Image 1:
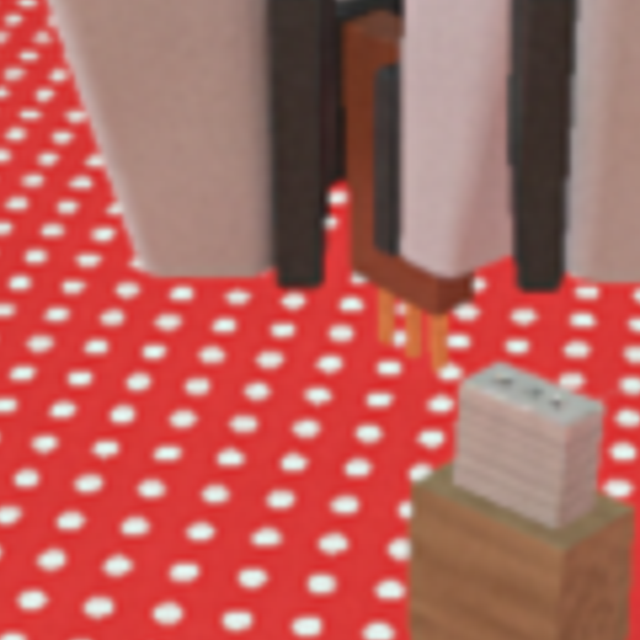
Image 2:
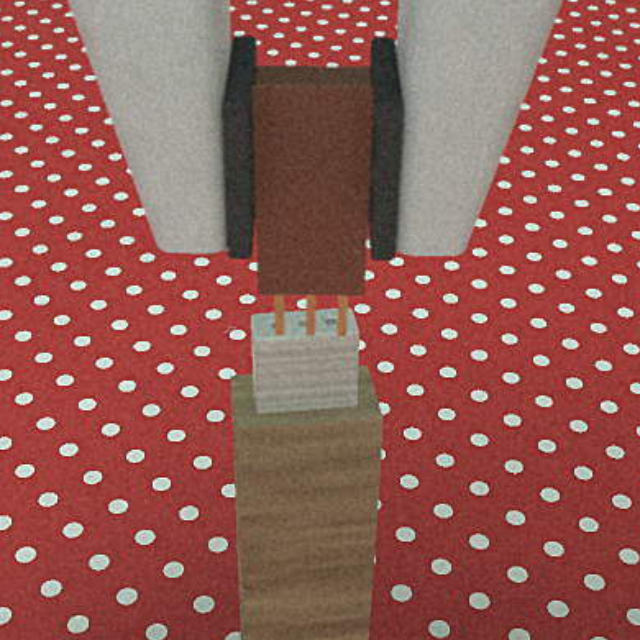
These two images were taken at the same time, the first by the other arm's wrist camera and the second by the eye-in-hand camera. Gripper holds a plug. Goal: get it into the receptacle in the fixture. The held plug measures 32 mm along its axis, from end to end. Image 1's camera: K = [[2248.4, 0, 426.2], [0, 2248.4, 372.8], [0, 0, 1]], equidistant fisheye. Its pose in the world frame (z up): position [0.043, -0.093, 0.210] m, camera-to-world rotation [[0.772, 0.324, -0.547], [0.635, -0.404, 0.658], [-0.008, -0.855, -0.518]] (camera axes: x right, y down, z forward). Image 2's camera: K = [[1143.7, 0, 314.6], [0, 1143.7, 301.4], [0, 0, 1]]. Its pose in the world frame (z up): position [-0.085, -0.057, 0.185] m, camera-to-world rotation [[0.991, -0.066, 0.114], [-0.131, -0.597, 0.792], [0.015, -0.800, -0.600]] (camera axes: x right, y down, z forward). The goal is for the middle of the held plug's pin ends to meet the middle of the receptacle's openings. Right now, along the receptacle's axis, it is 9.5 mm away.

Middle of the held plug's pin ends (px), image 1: (412, 354)
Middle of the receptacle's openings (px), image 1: (532, 391)
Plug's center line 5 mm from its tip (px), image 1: (412, 306)
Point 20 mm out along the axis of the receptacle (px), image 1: (549, 203)
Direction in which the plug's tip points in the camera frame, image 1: [0.01, 0.86, 0.52]
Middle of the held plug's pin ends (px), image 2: (310, 333)
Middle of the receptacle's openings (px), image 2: (304, 322)
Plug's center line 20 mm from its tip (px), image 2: (312, 179)
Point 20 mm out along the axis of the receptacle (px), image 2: (304, 182)
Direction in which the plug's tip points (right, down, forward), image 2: [-0.01, 0.80, 0.60]
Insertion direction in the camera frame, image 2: [0.00, 0.86, 0.51]
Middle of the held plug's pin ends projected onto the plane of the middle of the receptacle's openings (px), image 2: (310, 401)
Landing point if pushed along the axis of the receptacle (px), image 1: (407, 445)
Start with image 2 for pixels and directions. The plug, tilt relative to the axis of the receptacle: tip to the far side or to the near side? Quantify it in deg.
Far side, 6.2°
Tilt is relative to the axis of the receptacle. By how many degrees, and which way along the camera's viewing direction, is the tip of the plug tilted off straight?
6.2° away from the camera
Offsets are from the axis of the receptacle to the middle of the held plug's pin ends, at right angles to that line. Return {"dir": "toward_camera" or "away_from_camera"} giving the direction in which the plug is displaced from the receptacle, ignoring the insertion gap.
{"dir": "toward_camera"}
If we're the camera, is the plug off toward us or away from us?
toward us
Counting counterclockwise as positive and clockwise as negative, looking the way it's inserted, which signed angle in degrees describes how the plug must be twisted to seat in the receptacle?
7.7°
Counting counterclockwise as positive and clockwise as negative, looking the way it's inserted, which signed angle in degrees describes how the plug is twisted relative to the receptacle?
-7.7°
